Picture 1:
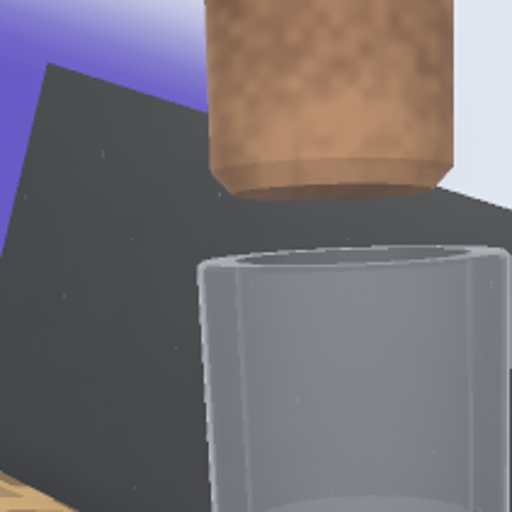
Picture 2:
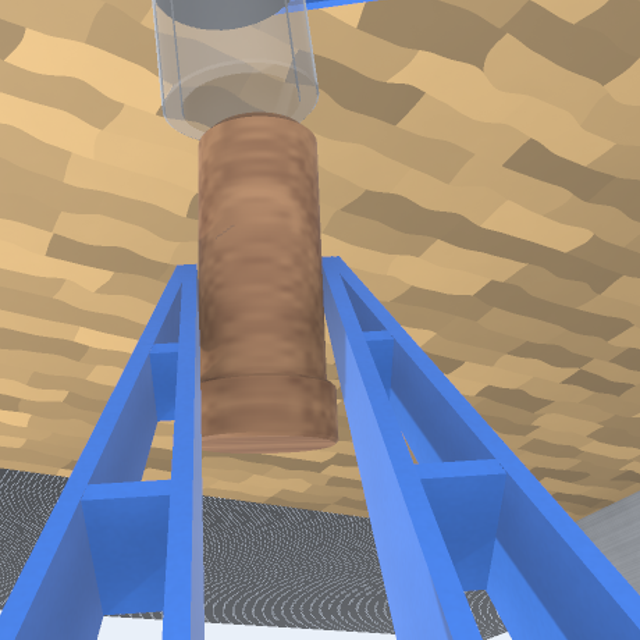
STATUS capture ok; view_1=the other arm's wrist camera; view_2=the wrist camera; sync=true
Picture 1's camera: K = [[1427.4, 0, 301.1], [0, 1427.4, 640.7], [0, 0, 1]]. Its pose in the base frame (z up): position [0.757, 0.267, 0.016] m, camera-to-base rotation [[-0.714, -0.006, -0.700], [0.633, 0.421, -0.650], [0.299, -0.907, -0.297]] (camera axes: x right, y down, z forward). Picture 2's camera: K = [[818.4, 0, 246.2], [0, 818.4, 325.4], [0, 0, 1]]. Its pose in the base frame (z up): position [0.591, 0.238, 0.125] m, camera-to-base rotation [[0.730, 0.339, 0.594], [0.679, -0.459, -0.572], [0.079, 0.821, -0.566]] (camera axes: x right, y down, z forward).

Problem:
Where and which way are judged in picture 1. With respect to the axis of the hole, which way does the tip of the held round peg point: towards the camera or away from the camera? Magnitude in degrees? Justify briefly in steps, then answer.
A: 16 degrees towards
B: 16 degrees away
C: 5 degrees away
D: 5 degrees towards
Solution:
If it were straight, the held round peg would be seen about 89° from end-on
It's seen about 94° from end-on
Its tail end leans 94 - 89 = 5° away from the camera, so its tip points towards the camera
Answer: D

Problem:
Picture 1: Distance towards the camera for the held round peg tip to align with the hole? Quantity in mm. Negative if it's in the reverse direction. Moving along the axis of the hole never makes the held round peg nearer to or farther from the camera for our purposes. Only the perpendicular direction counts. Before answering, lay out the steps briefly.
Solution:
Picture 1: tip at [332, 192], hole at [352, 255]
Picture 2: tip at [257, 137], hole at [241, 106]
Let g be the gap along the axis, d the offset away from picture 1's camera, and s the offset to the right in picture 1
s ≈ -1.7 mm
In picture 1 it looks 5.4 mm out along the axis: 1.0 g + 0.06 d = 5.4
In picture 2 it looks 2.2 mm across the axis (right is positive): -1.0 d + 0.02 s = 2.2
Solving: g = 5.5 mm, d = -2.2 mm
Answer: -2.2

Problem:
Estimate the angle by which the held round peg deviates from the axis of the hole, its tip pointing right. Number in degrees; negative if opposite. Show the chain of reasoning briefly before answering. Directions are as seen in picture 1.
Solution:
Tip at [332, 192]
10 mm back along its center line: [329, 70]
If it were straight, that would be at [328, 69]
The difference has a component of 1.6 px right
At about 11.74 px/mm, that's 1.6 / 11.74 = 0.1 mm
Its tail end leans asin(0.1 / 10) = 1° that way, so its tip points left
Answer: -1

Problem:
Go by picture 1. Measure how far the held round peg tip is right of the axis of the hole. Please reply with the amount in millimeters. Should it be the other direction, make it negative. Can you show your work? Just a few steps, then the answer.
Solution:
Tip at [332, 192], hole at [352, 255]
Gap along the axis ≈ 5.5 mm
Pushed straight in, it lands at [334, 258]
Its miss has a component of 18.7 px left
Scale that way ≈ 11.24 px/mm
Offset = 18.7 / 11.24 = 1.7 mm
Answer: -1.7
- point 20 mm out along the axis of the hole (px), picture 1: [346, 13]
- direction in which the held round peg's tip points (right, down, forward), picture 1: [0.02, 0.97, 0.22]
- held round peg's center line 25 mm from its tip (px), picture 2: [260, 269]
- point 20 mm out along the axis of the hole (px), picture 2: [253, 210]
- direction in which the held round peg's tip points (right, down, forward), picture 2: [-0.01, -0.96, 0.27]
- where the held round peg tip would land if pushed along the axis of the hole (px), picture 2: [254, 109]
